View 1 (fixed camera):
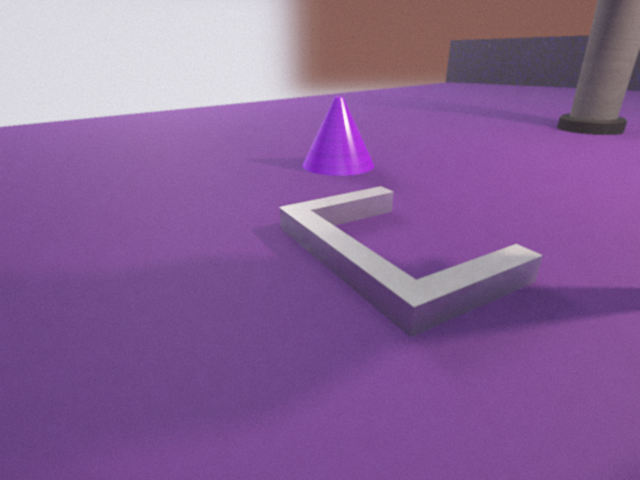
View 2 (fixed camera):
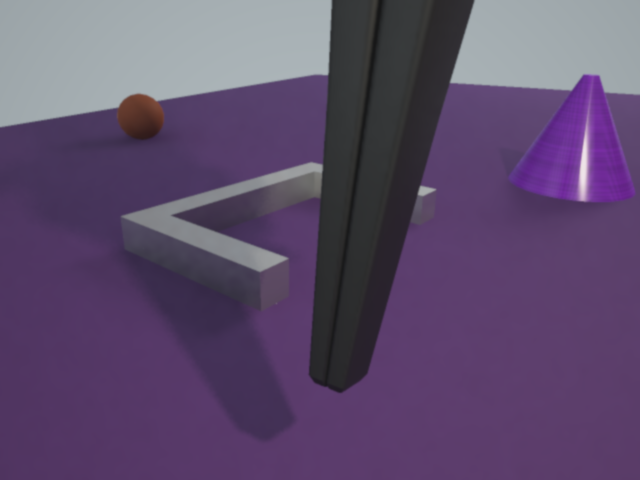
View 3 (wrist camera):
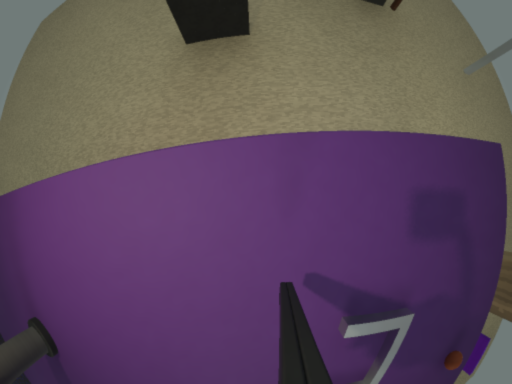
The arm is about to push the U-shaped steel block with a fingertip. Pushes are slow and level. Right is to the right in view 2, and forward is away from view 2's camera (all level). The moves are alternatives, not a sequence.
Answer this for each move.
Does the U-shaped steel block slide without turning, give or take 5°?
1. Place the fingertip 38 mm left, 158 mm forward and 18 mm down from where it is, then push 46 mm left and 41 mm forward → No.
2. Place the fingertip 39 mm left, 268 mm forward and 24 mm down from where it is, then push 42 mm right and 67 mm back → No.
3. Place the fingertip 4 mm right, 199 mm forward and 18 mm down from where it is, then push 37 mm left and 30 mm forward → No.
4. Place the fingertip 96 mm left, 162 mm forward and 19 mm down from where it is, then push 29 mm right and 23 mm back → No.
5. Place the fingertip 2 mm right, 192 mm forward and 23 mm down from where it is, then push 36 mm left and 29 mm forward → No.
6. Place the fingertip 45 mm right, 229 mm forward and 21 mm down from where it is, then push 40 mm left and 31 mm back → Yes.
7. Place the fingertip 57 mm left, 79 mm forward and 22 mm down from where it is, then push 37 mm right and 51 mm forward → No.
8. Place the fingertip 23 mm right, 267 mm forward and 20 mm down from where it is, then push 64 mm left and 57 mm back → No.
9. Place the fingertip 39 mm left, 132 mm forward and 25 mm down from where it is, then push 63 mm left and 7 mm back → No.
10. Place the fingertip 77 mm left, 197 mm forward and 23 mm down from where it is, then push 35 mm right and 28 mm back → No.
